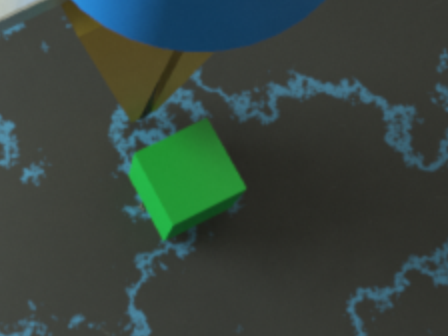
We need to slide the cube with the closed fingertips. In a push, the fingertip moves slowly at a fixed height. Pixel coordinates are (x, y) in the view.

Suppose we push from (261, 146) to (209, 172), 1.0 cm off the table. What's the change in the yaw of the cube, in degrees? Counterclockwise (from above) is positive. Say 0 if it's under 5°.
0
